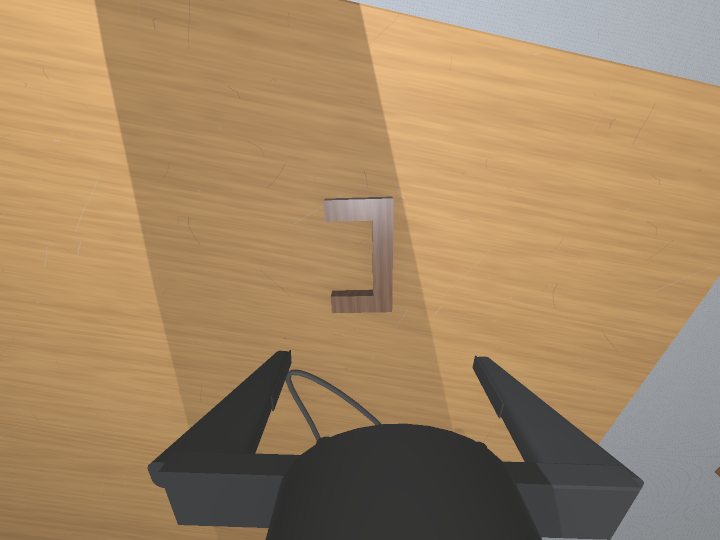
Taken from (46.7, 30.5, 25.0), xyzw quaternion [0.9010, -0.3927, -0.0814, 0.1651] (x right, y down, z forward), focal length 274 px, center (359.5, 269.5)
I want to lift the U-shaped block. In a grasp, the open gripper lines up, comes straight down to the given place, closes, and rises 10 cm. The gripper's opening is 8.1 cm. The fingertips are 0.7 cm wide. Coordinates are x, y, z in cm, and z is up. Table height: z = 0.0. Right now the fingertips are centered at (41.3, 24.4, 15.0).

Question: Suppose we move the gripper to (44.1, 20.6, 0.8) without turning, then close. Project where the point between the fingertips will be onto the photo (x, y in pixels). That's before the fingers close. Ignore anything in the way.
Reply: (423, 262)

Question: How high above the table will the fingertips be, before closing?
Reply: 0.8 cm

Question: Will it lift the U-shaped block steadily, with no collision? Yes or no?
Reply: No
